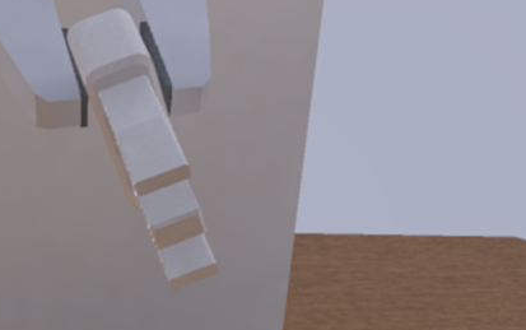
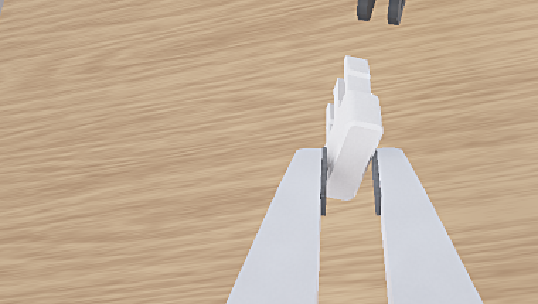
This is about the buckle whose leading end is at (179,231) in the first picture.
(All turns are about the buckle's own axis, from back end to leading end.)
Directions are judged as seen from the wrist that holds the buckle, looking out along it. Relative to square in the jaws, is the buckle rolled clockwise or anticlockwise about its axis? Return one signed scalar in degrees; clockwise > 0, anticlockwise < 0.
17.0
